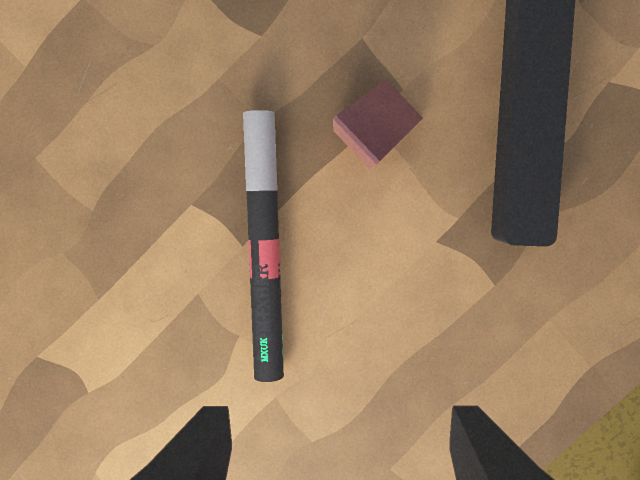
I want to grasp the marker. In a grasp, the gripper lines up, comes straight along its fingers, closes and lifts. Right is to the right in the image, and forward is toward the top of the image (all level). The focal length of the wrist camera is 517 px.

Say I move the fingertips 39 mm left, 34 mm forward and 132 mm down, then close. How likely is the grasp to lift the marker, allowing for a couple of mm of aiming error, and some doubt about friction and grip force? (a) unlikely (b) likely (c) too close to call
b
